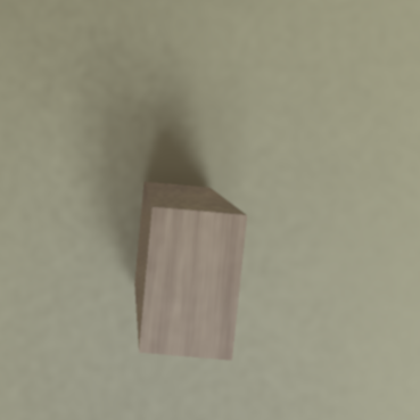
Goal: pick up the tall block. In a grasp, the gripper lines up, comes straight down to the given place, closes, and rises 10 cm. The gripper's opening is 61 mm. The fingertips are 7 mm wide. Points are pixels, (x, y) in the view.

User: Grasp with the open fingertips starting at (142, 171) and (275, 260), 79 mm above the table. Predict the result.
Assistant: It slips out as the fingers close.
